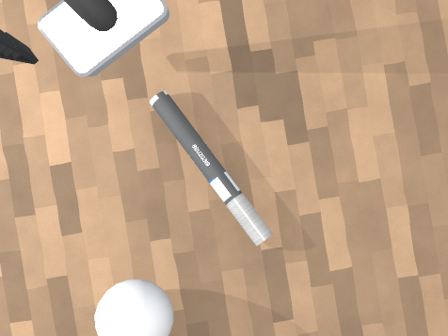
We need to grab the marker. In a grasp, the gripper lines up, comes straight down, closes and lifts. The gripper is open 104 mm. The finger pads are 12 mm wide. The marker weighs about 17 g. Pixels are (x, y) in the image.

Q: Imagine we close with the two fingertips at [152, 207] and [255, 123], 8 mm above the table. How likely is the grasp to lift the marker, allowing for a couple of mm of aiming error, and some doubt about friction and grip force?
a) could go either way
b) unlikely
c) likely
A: c
